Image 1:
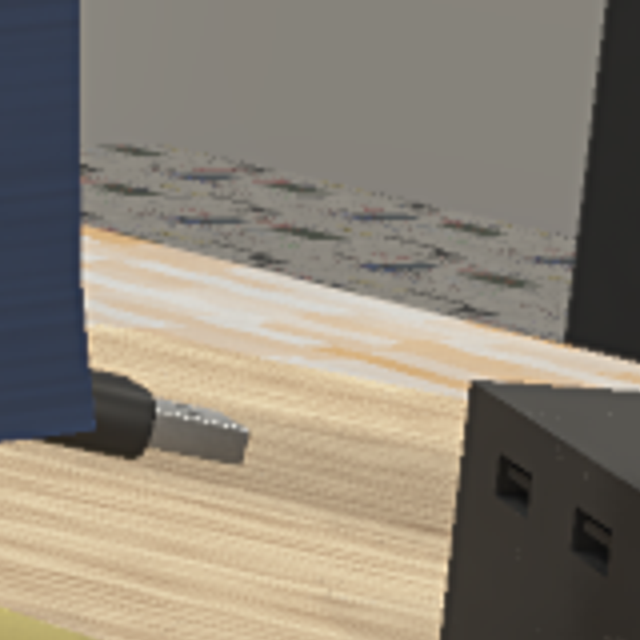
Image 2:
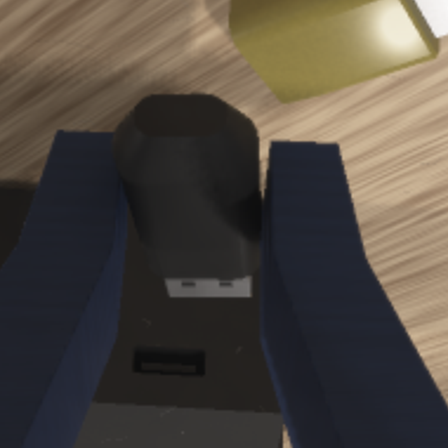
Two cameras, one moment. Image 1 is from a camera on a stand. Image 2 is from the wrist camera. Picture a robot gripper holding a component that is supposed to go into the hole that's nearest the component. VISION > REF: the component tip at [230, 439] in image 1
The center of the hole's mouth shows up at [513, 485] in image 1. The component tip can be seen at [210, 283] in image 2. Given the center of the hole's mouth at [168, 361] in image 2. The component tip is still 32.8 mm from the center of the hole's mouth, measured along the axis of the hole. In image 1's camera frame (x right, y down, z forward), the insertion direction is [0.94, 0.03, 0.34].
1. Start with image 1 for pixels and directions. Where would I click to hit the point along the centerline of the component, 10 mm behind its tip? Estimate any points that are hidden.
[149, 422]
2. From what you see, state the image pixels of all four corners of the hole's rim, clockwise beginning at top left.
[499, 452], [532, 475], [527, 520], [494, 495]
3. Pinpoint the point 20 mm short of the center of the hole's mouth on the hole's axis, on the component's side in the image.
[348, 476]
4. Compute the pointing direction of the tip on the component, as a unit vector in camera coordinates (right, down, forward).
[0.88, 0.15, 0.45]
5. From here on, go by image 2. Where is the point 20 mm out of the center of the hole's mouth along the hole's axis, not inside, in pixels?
[168, 307]
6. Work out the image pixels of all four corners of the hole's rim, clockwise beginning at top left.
[133, 345], [206, 349], [204, 376], [131, 372]
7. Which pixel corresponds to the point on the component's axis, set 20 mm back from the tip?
[200, 229]
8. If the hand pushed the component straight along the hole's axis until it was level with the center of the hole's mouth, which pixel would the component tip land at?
[203, 375]
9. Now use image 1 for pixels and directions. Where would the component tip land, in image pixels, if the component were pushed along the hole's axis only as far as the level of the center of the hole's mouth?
[499, 455]
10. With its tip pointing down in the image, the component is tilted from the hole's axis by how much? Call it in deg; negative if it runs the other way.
8
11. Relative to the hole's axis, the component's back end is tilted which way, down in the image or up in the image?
up
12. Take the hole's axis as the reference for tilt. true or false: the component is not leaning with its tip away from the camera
false
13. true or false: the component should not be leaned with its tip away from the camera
true
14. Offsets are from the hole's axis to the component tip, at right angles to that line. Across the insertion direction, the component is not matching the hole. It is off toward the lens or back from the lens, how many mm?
Back from the lens, 5.7 mm.
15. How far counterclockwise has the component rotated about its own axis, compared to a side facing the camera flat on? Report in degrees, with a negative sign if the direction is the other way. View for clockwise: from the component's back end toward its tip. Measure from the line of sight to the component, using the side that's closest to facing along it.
-7
